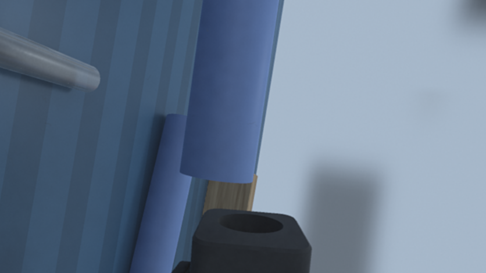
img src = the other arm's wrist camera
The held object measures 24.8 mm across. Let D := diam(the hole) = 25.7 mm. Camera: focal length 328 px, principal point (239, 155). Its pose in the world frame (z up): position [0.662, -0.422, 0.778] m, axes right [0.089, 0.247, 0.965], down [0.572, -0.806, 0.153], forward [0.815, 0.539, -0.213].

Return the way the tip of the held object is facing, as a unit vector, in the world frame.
[0.59, -0.81, 0.01]
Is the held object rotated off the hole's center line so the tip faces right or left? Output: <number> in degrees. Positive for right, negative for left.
-3
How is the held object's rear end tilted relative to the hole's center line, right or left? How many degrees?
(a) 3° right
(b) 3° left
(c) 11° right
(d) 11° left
a
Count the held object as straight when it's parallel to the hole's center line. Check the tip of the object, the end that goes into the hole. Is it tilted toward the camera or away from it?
Toward the camera
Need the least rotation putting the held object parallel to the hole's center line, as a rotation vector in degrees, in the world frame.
[-2, -2, 3]
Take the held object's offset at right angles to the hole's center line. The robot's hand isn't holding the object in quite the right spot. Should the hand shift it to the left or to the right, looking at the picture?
It should shift it to the right.
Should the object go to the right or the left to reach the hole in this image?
The right
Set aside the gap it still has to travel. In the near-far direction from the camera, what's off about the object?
It's too near the camera.
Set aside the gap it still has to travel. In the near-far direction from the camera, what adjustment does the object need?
Move it farther from the camera.
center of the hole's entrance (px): (250, 222)
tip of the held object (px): (216, 176)
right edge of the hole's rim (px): (283, 225)
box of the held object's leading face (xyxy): [179, 170, 252, 183]
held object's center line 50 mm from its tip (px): (237, 27)
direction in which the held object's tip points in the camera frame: [-0.14, 0.99, 0.04]
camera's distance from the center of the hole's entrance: 13.1 cm
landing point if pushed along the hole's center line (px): (212, 231)
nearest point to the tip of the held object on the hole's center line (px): (254, 173)
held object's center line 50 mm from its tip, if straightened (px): (227, 24)
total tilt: 4°
